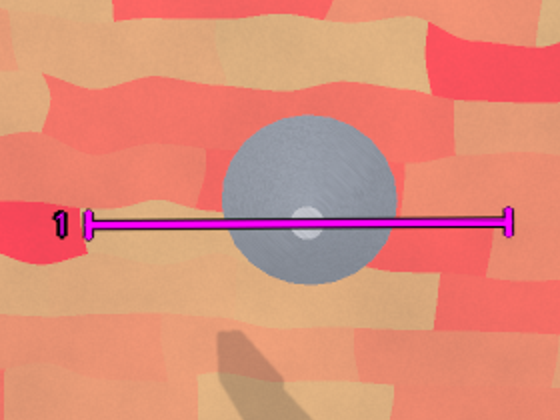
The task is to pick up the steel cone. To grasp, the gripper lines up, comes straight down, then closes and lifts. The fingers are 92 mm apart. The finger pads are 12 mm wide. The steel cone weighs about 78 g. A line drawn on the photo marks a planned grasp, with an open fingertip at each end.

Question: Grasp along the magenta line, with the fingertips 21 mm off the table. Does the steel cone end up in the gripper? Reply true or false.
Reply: false
